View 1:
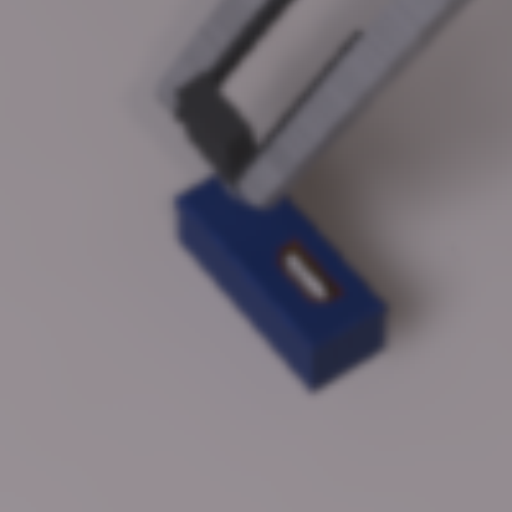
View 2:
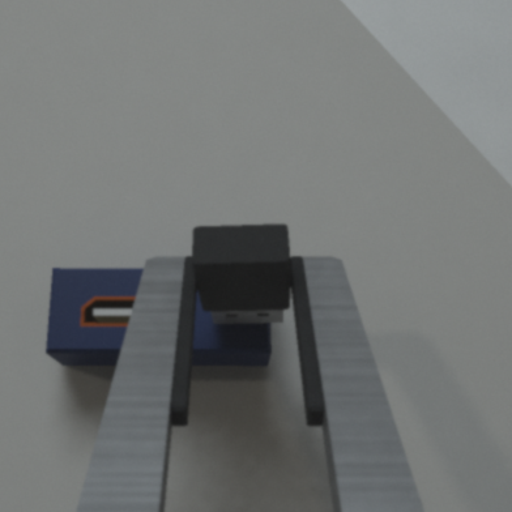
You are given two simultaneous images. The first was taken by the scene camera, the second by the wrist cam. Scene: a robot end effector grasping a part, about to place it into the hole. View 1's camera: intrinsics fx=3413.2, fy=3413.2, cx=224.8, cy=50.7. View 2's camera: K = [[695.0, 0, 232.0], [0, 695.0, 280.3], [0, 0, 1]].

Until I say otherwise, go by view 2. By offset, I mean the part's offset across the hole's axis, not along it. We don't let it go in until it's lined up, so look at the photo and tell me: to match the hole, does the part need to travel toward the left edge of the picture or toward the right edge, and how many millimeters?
Toward the left edge, 26.5 mm
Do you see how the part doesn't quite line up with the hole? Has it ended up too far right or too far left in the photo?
It's ended up too far right.
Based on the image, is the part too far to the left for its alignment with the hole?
No
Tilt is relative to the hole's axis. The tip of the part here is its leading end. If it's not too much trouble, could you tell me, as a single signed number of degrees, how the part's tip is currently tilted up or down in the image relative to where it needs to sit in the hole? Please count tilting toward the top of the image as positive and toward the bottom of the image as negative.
-10°
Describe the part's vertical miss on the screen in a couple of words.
Too far down
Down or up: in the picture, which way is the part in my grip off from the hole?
down
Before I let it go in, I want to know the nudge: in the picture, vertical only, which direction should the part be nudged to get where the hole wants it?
Up
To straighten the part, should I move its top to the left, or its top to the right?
Top to the right
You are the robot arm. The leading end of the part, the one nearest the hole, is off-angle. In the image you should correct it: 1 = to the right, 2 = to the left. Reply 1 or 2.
2
